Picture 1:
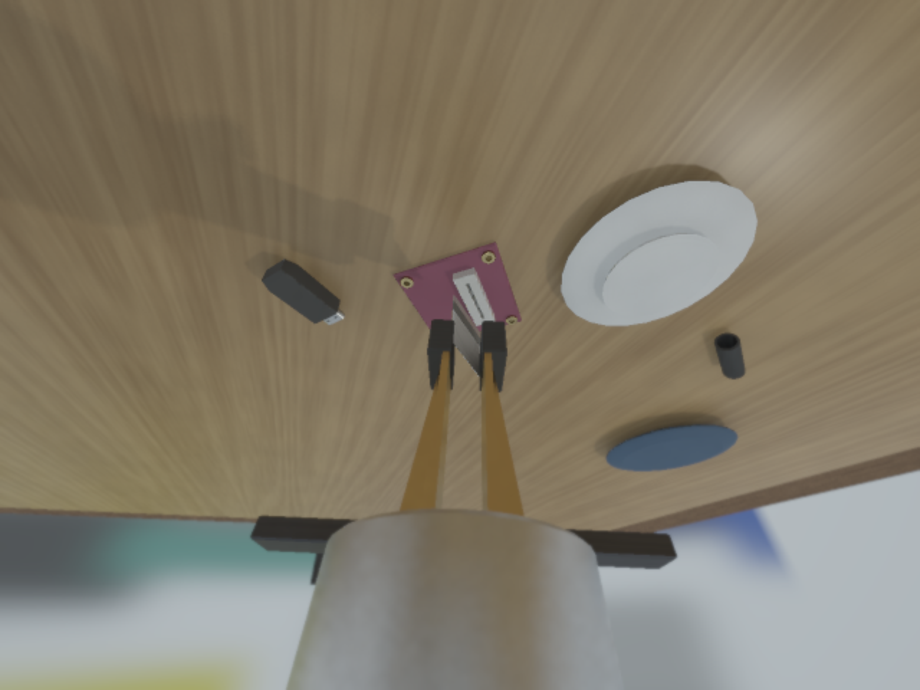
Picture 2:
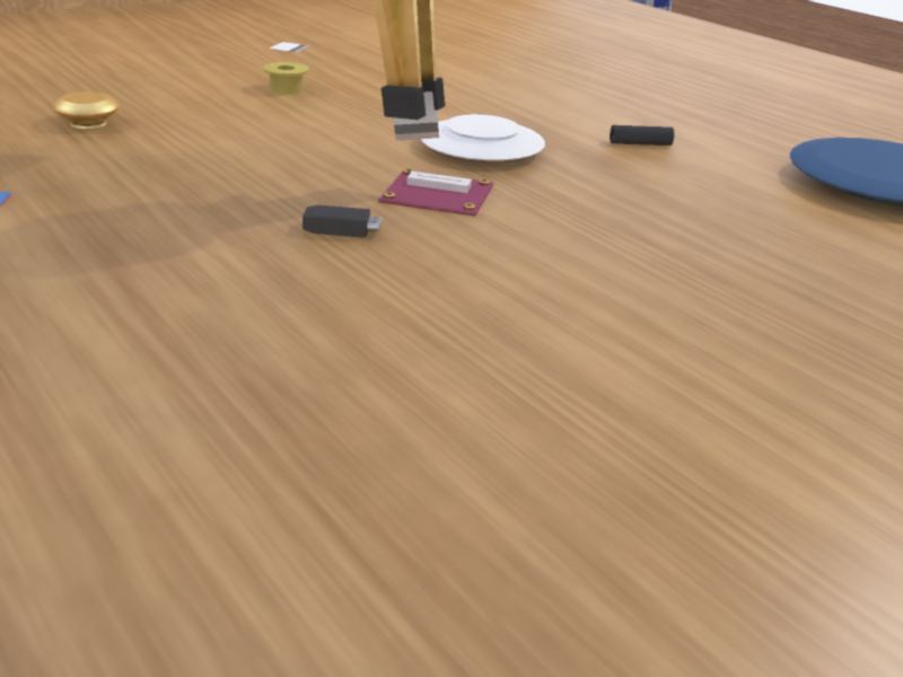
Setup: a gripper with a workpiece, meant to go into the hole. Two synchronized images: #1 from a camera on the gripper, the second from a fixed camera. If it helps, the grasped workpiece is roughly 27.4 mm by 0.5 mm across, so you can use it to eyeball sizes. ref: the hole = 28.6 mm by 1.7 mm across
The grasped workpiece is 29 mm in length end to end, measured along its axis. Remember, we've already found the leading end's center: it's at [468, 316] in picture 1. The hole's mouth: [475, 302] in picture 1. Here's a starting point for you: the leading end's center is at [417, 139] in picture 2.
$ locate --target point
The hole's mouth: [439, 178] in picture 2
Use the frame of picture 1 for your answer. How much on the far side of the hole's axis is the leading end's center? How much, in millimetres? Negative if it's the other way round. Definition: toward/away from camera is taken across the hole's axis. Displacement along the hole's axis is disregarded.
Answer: -14.6
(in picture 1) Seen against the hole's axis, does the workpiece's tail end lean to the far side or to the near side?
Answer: near side
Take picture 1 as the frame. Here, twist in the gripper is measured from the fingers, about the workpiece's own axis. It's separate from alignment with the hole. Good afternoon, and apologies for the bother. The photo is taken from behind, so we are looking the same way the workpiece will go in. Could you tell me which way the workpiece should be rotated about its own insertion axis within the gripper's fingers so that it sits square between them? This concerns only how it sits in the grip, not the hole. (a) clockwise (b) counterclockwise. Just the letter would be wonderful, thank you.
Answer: a
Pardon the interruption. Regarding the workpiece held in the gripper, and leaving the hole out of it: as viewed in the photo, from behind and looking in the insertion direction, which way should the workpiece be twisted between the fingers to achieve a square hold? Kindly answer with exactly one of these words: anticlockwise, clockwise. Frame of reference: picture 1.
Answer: clockwise
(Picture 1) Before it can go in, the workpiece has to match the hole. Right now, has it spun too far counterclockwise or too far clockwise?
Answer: counterclockwise
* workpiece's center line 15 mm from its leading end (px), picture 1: [467, 337]
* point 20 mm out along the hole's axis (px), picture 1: [477, 330]
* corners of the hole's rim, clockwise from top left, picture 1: [465, 284], [468, 283], [484, 318], [481, 319]
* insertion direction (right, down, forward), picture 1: [-0.03, -0.79, 0.61]
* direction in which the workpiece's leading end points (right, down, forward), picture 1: [0.04, -0.70, 0.71]
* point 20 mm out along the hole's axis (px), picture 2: [441, 147]
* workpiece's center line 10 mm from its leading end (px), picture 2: [415, 123]
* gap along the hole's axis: 23.1 mm
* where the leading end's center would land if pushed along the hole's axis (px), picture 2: [416, 174]
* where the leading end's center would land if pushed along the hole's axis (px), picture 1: [466, 283]
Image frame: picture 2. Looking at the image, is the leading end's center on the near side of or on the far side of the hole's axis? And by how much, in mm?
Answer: 3.4 mm to the far side
